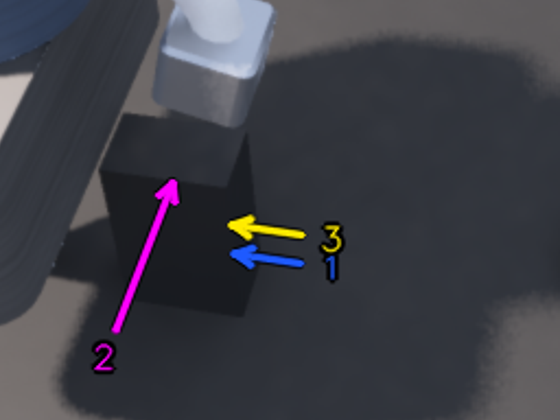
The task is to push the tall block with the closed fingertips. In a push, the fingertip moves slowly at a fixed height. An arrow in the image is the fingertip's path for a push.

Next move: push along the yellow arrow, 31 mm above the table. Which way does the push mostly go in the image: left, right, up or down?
left

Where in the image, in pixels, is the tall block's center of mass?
[184, 217]

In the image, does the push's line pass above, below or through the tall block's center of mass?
Through it

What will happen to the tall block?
It slides along with almost no turn.
